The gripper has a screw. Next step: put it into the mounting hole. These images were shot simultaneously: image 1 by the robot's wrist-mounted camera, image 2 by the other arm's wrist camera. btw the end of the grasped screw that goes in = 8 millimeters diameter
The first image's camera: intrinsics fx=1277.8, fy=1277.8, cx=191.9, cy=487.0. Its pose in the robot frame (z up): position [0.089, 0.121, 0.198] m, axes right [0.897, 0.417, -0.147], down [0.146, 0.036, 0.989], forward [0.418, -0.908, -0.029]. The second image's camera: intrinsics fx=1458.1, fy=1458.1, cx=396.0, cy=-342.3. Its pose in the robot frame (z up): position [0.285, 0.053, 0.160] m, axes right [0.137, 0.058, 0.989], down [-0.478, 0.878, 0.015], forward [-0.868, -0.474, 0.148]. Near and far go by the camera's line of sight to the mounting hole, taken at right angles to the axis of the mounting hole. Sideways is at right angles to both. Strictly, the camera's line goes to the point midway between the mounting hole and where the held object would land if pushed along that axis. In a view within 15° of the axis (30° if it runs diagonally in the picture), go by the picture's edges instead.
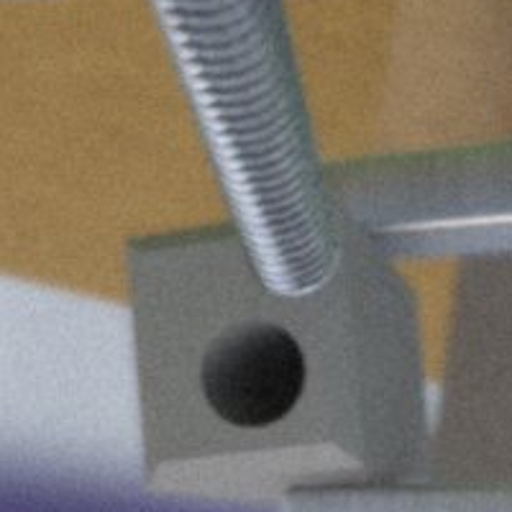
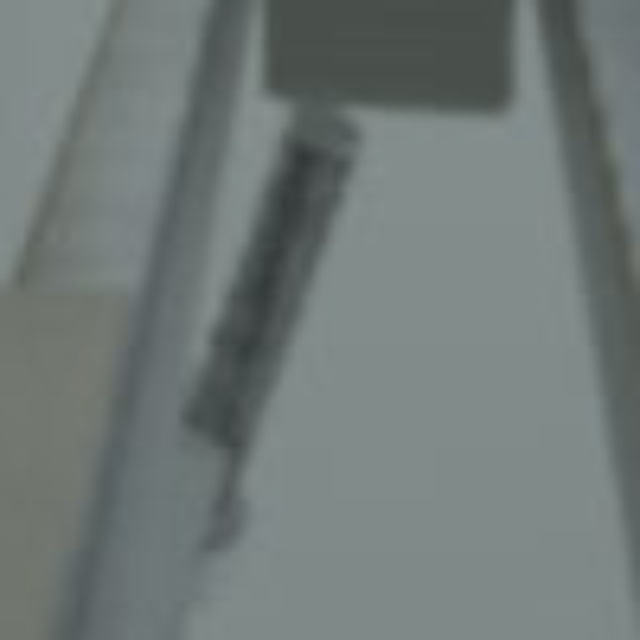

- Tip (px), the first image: (294, 257)
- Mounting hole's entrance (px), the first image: (252, 373)
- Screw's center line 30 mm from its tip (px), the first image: (223, 18)
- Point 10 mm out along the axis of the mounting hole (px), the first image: (218, 359)
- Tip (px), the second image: (327, 125)
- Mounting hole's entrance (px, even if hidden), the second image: (423, 77)
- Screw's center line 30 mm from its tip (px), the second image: (233, 387)
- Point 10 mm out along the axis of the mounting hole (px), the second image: (422, 165)
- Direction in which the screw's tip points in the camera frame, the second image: [0.32, -0.93, -0.16]
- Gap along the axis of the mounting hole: 3 mm
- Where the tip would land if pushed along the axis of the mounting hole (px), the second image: (327, 100)
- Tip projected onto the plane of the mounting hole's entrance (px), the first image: (301, 263)
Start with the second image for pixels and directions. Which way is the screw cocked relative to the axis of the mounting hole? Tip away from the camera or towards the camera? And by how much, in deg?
Away, 5°
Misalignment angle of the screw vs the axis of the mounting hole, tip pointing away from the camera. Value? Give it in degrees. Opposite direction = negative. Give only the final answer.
5
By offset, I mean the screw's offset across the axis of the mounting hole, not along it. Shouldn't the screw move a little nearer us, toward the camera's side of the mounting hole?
No
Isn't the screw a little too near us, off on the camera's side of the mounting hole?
Yes
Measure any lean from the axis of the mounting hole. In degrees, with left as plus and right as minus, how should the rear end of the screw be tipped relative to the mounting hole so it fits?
-18°
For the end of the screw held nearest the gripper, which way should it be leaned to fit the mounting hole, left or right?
right
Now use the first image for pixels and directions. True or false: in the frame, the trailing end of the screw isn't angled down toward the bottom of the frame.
True
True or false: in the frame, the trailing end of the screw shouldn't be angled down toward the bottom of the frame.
False
